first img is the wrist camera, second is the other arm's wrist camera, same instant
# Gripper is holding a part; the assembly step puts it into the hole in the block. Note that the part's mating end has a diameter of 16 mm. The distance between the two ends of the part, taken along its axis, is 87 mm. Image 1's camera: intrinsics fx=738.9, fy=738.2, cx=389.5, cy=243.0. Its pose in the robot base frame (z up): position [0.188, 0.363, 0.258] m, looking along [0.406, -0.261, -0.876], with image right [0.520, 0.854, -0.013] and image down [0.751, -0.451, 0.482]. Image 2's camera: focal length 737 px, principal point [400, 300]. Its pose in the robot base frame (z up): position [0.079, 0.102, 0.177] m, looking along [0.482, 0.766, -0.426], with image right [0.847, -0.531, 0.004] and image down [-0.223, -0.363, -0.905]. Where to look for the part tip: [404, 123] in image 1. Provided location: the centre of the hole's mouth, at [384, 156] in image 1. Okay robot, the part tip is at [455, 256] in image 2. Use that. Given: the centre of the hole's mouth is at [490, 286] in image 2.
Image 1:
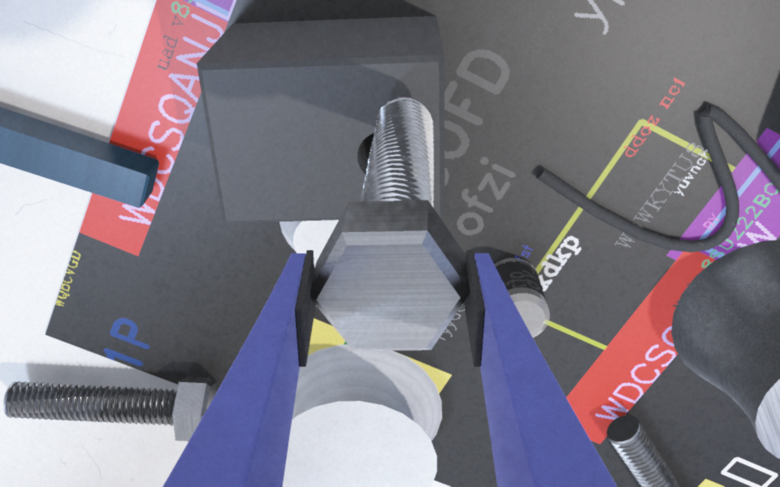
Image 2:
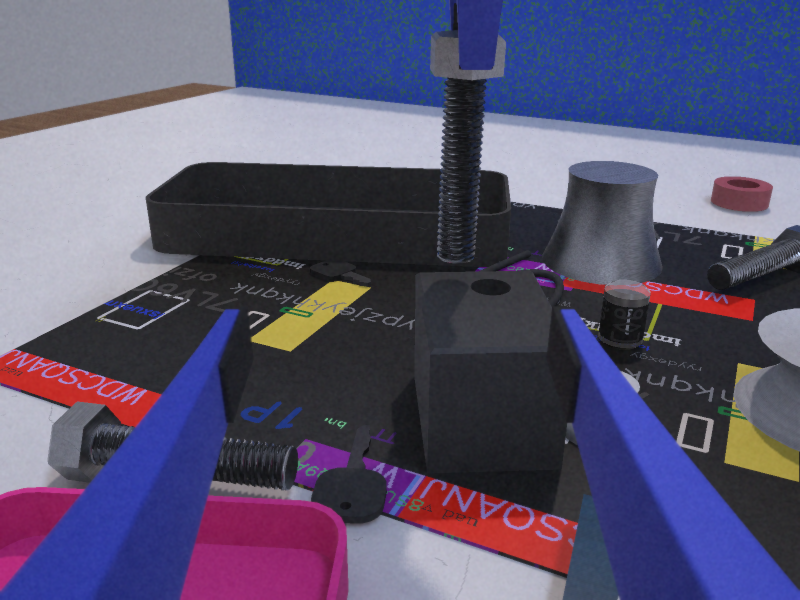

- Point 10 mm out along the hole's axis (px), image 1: [384, 170]
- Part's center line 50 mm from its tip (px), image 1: [397, 204]
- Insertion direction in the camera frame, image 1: [0.01, -0.48, 0.88]
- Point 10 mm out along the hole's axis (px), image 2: [492, 264]
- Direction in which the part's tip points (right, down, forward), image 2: [-0.02, 0.89, 0.46]
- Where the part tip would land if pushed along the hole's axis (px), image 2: [454, 281]
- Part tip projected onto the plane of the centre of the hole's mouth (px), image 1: [404, 110]
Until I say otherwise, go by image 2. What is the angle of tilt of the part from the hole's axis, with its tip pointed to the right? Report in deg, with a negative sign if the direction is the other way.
-1
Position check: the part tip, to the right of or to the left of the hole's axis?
Left
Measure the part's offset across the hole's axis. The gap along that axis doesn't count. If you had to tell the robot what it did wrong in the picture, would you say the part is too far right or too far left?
I'd say it's too far left.
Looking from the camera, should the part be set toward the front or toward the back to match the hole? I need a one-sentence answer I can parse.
It should be set toward the front.
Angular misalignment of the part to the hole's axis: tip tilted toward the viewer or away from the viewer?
Away
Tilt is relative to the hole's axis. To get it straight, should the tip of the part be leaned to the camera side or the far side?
Lean it 2° to the camera side.
